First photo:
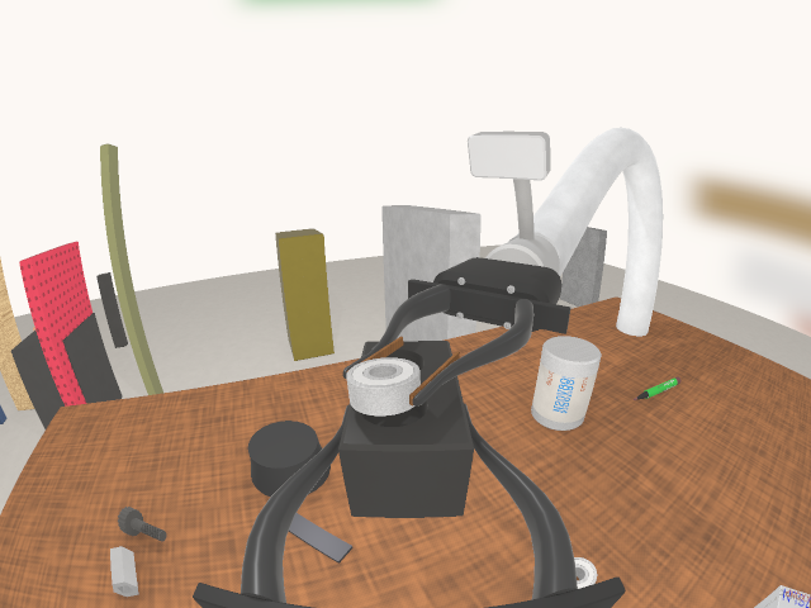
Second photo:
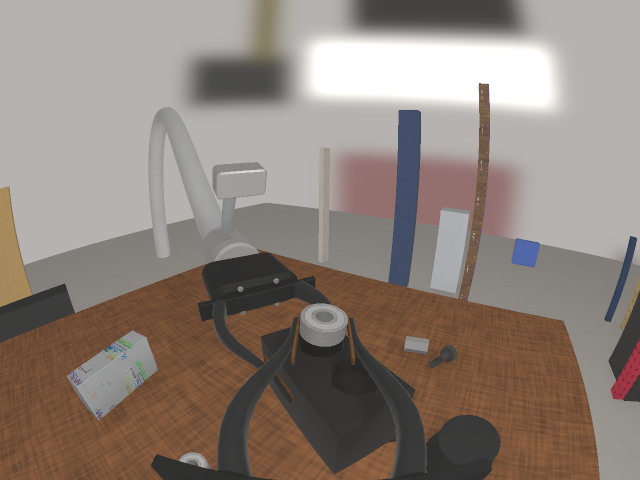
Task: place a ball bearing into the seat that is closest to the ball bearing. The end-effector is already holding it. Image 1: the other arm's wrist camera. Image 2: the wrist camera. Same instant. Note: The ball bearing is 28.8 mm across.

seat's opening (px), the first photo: (393, 404)
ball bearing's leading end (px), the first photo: (385, 397)
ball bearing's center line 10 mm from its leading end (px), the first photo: (383, 375)
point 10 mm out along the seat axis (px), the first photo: (392, 385)
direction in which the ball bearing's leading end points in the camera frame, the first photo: [0.07, 0.97, 0.23]
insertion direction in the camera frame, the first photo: [0.01, 0.94, 0.34]
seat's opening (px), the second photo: (320, 342)
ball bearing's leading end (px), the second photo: (322, 331)
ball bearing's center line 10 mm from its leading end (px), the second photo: (324, 318)
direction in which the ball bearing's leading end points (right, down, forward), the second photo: [-0.11, 0.93, 0.35]
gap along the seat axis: 6 mm
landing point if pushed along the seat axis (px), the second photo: (322, 338)
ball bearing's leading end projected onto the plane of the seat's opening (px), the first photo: (386, 408)
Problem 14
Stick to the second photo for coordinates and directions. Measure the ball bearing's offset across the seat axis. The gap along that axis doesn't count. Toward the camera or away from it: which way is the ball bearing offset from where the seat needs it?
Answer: Away
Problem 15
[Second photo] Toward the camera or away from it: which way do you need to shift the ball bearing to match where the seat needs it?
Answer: Toward
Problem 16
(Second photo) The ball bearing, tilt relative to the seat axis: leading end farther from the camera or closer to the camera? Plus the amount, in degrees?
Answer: 4 degrees farther
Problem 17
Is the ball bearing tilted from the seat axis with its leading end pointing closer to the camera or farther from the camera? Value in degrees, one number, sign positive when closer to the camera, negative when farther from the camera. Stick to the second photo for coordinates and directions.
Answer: -4
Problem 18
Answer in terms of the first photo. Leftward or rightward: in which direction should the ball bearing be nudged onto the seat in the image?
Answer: Rightward
